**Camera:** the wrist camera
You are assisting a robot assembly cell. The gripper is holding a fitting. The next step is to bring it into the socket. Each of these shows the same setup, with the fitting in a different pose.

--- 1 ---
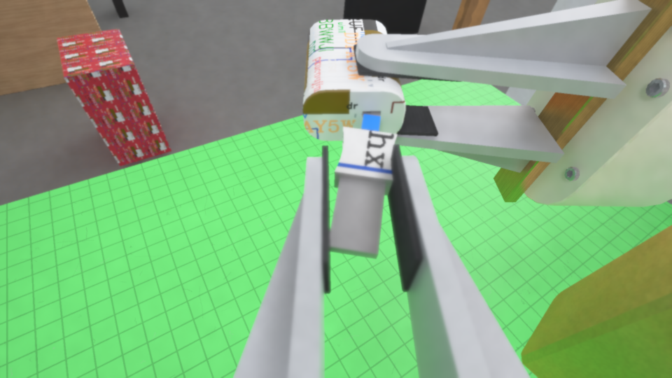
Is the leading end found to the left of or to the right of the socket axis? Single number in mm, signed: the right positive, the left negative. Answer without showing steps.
0.0
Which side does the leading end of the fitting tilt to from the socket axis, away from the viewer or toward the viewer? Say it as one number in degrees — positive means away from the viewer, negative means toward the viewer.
-9
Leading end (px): (371, 116)
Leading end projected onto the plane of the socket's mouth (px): (371, 113)

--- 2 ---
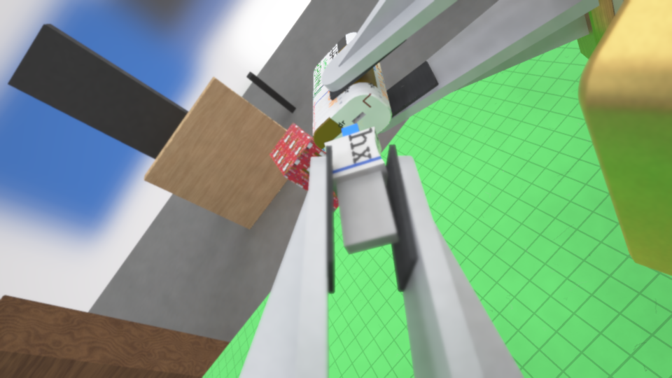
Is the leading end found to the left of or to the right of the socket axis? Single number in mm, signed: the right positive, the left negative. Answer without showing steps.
-3.1
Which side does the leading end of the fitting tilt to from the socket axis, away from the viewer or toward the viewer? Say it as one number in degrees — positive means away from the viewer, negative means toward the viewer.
1
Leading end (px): (349, 127)
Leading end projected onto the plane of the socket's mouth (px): (346, 98)

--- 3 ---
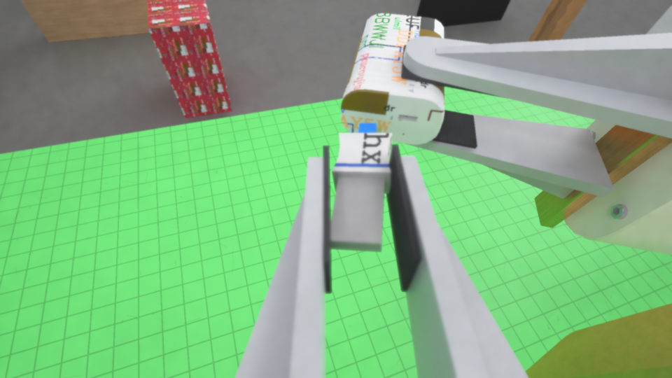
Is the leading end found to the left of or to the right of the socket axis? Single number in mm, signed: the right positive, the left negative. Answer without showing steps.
-11.0
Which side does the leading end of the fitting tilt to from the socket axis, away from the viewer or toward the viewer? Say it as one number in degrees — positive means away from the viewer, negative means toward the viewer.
3
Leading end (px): (367, 124)
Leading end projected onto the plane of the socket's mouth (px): (369, 119)

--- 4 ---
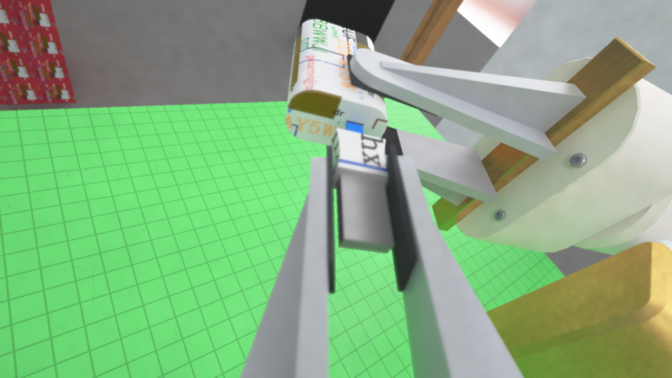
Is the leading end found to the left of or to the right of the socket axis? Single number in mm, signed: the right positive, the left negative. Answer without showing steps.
-0.1
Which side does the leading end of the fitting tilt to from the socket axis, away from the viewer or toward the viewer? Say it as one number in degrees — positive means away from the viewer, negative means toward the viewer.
0
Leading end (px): (354, 125)
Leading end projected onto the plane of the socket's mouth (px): (354, 125)

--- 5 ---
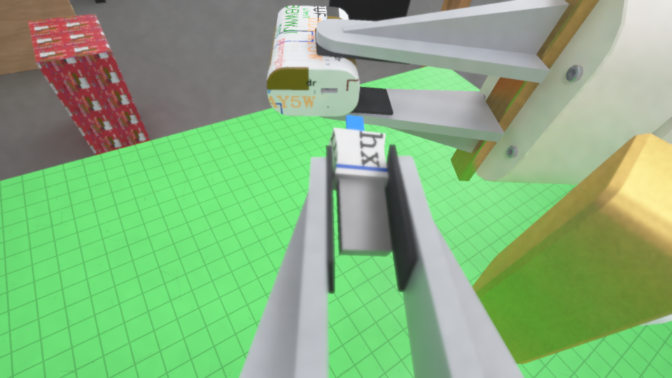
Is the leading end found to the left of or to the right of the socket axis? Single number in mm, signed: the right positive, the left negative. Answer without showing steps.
6.7
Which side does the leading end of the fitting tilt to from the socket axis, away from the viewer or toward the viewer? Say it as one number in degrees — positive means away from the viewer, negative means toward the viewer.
-9
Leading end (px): (354, 117)
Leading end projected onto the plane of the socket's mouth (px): (350, 85)

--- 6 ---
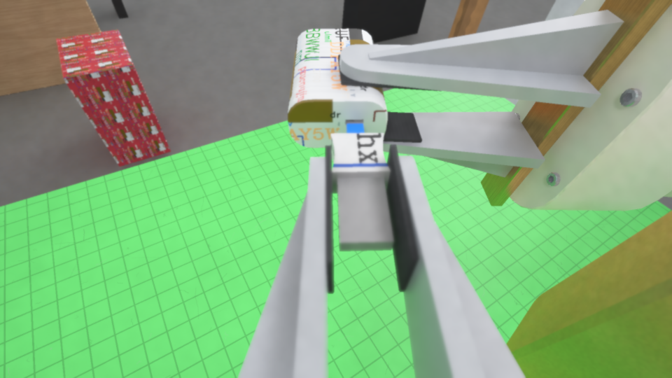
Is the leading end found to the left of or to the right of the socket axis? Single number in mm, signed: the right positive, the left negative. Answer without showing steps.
0.0
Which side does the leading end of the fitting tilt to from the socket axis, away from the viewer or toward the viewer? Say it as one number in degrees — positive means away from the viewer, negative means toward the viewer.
0
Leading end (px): (354, 125)
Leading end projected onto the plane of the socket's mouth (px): (354, 122)
